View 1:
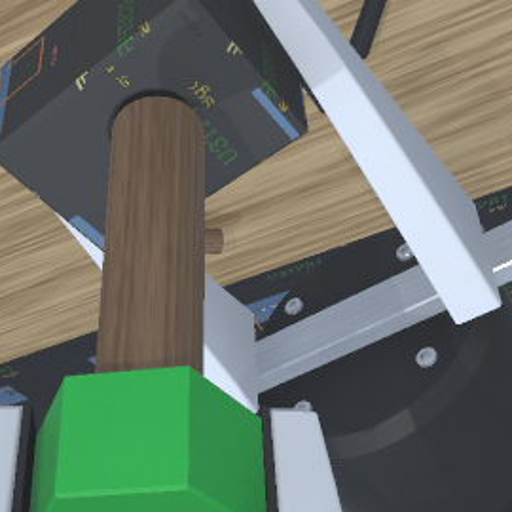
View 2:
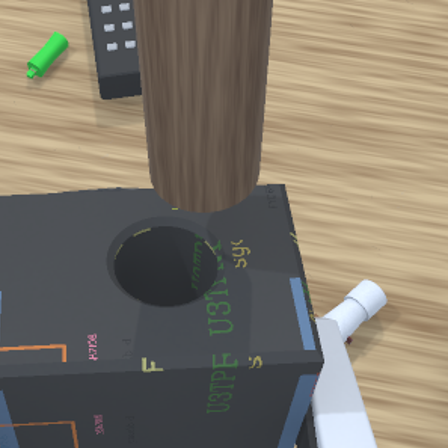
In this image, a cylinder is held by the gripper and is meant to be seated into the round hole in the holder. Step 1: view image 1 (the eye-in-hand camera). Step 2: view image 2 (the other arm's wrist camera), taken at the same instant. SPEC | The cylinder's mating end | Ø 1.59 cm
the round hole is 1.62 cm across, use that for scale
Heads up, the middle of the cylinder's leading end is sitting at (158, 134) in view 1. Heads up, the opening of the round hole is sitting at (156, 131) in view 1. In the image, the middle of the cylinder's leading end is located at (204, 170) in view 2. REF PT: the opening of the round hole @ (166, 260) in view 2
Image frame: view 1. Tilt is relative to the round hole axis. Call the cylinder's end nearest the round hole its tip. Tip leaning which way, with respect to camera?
Toward the camera.

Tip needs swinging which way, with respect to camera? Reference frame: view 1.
Away from the camera.

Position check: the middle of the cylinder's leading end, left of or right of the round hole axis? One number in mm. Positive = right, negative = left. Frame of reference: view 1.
0.3

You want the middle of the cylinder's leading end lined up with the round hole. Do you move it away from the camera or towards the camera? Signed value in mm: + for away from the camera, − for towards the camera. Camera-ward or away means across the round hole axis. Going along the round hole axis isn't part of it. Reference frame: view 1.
8.4
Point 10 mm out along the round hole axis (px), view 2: (167, 213)
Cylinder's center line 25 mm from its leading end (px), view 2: (203, 17)
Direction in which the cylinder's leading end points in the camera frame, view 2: [0.07, 0.50, 0.87]
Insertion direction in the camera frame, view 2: [0.00, 0.55, 0.84]
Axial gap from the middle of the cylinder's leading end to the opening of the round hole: 12.2 mm
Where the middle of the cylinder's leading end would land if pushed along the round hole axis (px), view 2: (199, 228)
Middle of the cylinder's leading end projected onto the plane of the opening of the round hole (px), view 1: (158, 91)
